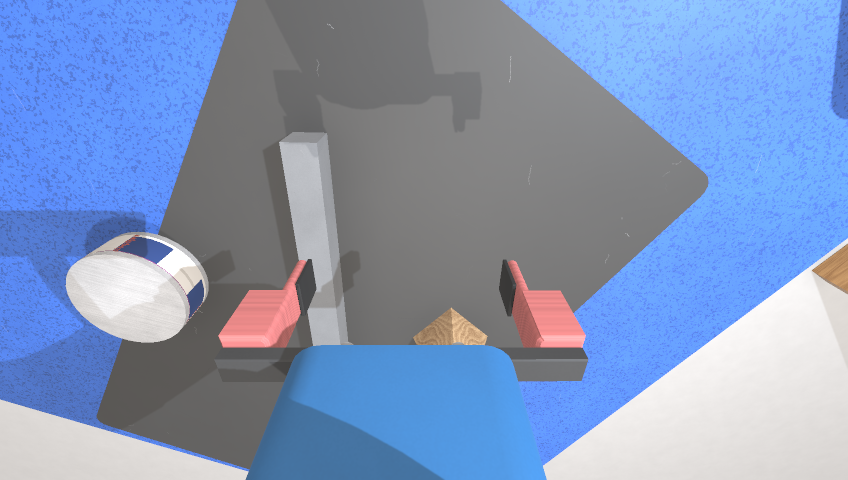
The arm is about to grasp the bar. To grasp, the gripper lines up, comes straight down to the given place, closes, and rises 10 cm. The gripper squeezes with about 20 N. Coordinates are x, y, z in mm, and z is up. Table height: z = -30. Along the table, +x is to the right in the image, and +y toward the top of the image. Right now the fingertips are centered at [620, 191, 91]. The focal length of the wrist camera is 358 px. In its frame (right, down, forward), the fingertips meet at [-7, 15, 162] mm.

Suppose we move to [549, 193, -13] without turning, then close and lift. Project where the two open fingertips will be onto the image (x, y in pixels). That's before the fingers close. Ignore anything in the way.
[250, 188] and [370, 188]

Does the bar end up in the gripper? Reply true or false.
true

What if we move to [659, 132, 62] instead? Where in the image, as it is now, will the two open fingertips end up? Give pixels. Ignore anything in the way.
[406, 327] and [545, 327]

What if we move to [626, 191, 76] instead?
[333, 255] and [505, 256]

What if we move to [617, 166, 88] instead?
[317, 311] and [488, 312]

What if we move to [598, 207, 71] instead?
[272, 222] and [448, 223]
